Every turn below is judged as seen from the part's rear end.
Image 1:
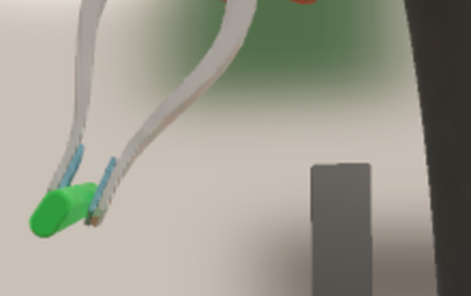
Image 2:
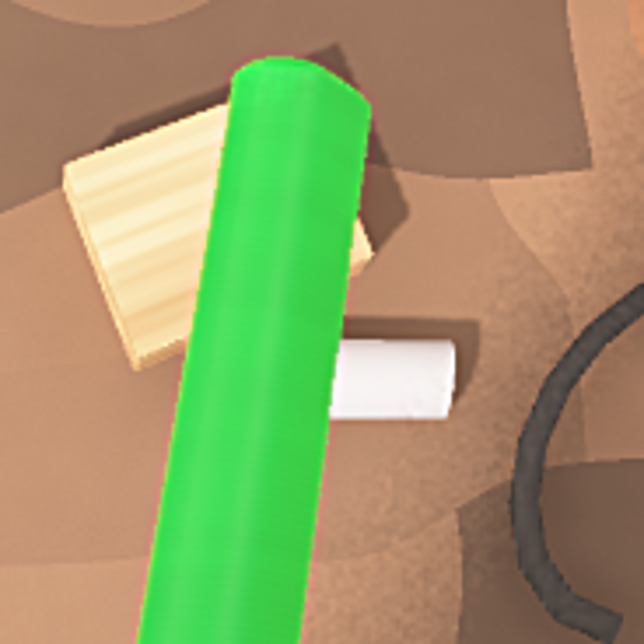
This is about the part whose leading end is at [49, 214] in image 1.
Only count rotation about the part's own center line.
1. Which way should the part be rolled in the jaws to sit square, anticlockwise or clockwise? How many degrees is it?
clockwise, 12°

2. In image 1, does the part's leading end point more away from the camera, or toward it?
toward

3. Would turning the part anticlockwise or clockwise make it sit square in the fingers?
clockwise
